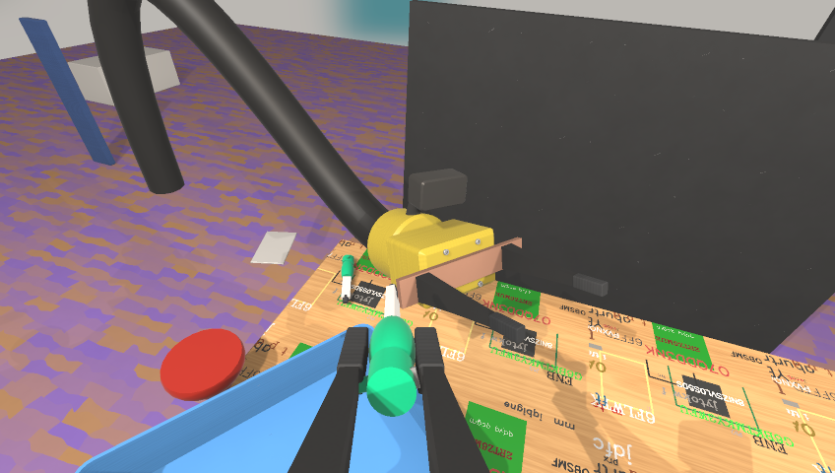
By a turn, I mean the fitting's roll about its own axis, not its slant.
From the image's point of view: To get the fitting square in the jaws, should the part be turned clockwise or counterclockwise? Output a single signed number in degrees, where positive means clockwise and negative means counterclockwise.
15
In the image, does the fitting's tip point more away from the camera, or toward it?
Away
